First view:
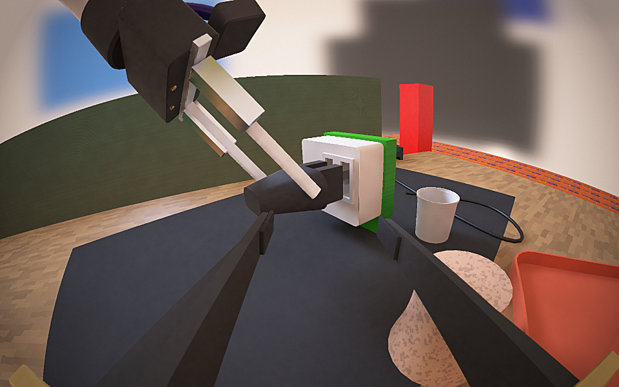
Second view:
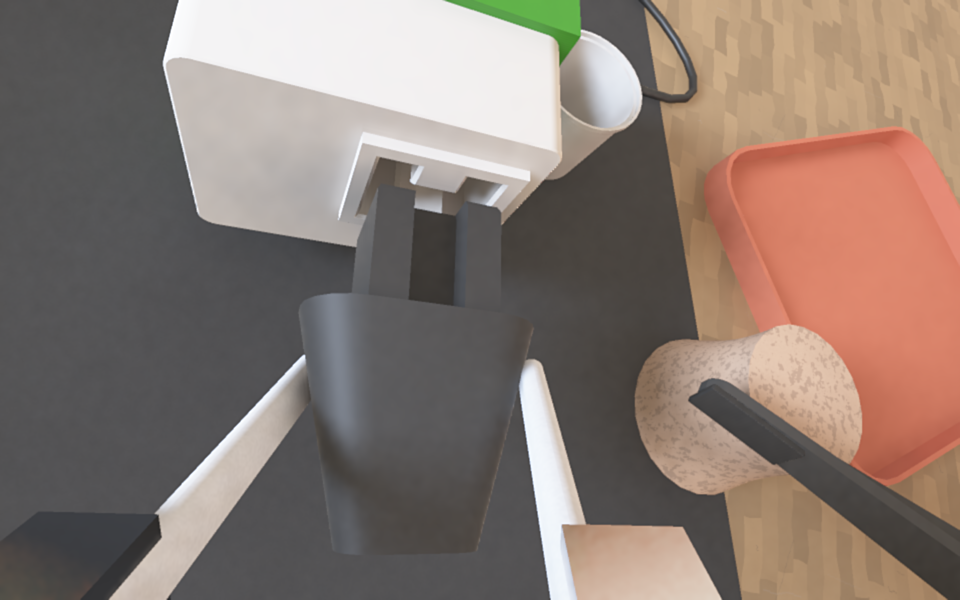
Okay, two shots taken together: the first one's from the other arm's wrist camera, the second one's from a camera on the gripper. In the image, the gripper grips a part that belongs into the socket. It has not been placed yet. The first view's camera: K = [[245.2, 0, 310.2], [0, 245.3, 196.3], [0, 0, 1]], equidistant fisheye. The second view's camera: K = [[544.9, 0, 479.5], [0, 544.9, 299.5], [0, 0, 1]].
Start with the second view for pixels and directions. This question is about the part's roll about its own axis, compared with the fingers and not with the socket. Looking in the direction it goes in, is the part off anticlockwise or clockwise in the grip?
clockwise

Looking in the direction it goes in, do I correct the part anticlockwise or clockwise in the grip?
anticlockwise

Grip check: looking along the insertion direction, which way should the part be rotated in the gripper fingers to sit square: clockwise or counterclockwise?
Counterclockwise
